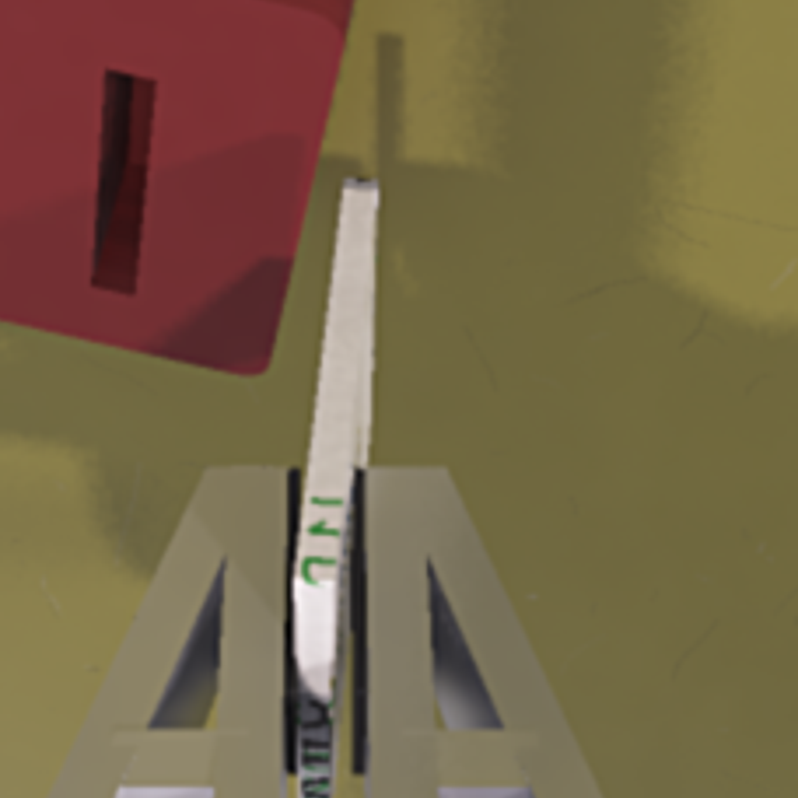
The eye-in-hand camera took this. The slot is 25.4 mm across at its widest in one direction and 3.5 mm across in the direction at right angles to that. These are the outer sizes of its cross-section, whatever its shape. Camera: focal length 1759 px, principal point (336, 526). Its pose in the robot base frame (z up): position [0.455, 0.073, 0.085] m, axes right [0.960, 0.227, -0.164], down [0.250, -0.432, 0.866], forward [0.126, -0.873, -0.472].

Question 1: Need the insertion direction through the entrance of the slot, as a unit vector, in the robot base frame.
[0.00, 0.00, -1.00]
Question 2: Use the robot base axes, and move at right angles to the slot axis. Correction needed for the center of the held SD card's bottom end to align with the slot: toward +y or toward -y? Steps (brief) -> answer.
Move to the right ≈ -18.2 mm, along [1.00, 0.04, 0.00]
Move further from the camera ≈ 4.8 mm, along [0.04, -1.00, 0.00]
y: -18.2 × 0.04 + 4.8 × -1.0 = -5.5 mm
Answer: -y
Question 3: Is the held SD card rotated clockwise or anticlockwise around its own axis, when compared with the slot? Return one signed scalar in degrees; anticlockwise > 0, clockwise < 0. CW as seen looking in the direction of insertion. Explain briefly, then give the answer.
Across its leading end, its midline runs from (343, 310) to (373, 312)
Matched to the slot, that would run from (343, 308) to (373, 313)
So it's rolled about 10° anticlockwise
Answer: +10
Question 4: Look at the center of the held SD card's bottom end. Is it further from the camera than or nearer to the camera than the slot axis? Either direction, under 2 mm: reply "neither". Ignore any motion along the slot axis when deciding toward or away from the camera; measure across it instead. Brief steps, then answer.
Leading end at (358, 311), slot at (121, 192)
Gap along the axis ≈ 8.4 mm
Pushed straight in, it lands at (377, 215)
Its miss has a component of 41.6 px nearer to the camera
Scale that way ≈ 8.62 px/mm
Offset = 41.6 / 8.62 = 4.8 mm
Answer: nearer
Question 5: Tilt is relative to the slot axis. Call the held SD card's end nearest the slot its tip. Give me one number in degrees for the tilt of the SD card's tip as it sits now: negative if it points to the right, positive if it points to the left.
+3°
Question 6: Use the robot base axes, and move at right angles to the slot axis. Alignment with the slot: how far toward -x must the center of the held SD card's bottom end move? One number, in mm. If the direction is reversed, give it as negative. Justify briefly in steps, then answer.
Move to the right ≈ -18.2 mm, along [1.00, 0.04, 0.00]
Move further from the camera ≈ 4.8 mm, along [0.04, -1.00, 0.00]
x: -18.2 × 1.0 + 4.8 × 0.04 = -18.0 mm
Answer: +18.0
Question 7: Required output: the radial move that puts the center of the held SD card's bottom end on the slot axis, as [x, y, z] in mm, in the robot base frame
[-18.0, -5.5, 0.0]
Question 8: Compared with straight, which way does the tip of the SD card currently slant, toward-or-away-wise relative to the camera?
Away from the camera
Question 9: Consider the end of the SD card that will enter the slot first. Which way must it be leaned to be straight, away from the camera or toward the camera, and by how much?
Toward the camera, 10°
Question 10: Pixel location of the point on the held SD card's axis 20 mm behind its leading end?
(333, 540)
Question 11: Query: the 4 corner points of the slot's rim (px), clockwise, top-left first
(104, 67), (157, 80), (135, 296), (91, 286)
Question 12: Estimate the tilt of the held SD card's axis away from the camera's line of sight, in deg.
45 degrees
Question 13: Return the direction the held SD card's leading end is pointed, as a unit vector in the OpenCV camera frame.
[0.09, -0.79, 0.61]
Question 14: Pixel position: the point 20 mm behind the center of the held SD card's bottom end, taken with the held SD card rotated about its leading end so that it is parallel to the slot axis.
(308, 565)
